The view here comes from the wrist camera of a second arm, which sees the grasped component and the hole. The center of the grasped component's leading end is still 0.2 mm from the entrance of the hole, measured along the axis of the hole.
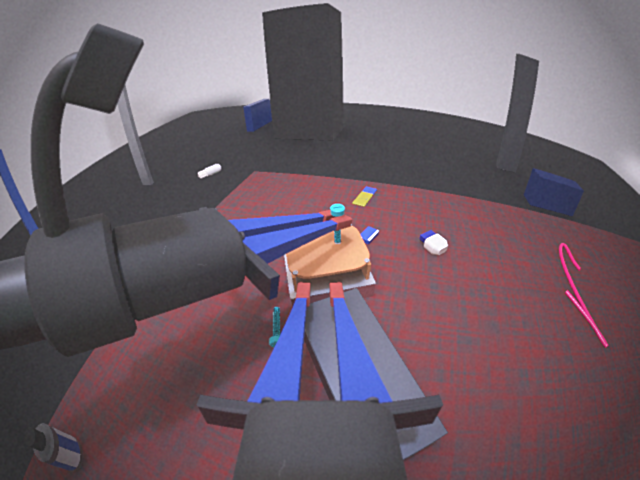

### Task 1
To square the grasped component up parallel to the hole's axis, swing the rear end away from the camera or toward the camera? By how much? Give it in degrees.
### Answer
0 degrees

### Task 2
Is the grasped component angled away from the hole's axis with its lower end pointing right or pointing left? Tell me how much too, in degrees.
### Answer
0 degrees
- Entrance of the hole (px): [337, 241]
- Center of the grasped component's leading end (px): [337, 241]
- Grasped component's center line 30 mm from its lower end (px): [337, 213]
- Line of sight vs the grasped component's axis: 50 degrees
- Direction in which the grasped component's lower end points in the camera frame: [0.04, 0.77, 0.64]
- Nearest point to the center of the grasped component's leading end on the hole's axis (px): [337, 241]
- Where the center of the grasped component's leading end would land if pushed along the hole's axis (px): [337, 241]
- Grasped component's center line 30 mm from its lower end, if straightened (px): [337, 213]
